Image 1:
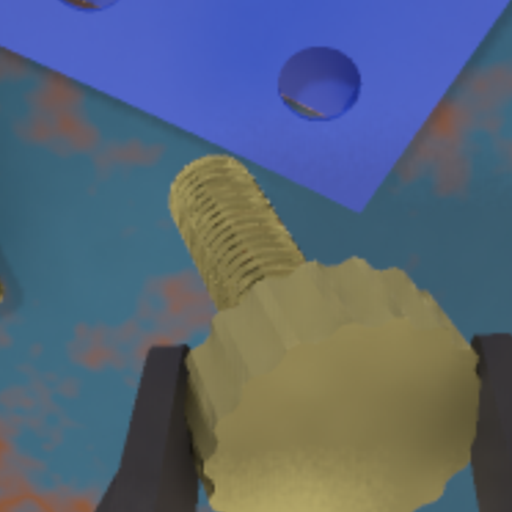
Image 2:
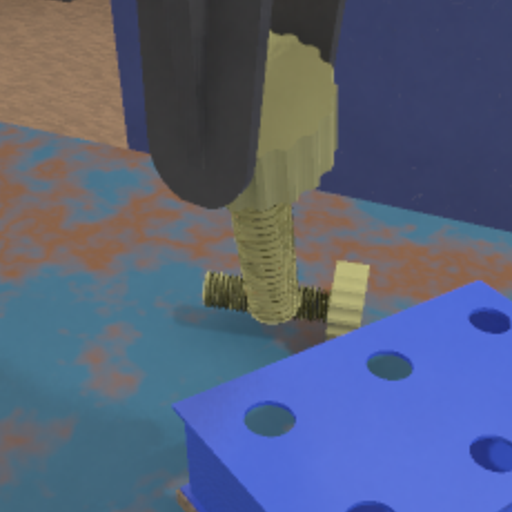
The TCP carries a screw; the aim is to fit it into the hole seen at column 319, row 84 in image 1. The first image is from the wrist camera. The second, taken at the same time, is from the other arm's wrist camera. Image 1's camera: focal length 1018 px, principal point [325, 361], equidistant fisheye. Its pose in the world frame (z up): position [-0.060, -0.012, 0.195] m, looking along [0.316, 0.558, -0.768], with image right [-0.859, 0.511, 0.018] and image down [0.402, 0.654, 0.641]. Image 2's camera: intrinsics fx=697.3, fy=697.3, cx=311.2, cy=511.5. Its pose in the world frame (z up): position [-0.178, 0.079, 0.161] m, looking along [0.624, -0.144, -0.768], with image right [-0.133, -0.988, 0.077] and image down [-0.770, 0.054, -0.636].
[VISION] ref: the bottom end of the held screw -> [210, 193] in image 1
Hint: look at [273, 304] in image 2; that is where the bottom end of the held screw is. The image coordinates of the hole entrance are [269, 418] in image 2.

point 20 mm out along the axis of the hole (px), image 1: [321, 130]
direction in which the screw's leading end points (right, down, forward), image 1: [-0.34, -0.58, 0.74]
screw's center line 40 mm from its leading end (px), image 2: [259, 199]
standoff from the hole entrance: 26 mm
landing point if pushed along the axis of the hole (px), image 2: [270, 373]
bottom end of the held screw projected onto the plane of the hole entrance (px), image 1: [220, 126]
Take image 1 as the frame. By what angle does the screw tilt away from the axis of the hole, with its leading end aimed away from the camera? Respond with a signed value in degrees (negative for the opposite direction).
3.1
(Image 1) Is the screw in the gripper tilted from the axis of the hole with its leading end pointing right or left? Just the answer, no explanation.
left
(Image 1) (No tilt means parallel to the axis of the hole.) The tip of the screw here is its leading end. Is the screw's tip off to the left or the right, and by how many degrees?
The left, 18.9°
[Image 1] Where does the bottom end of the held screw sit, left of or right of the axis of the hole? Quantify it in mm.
left, 19 mm
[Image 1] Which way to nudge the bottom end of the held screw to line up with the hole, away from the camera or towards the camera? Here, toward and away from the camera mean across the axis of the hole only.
towards
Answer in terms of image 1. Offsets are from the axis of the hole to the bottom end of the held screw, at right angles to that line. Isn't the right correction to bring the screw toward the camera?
Yes
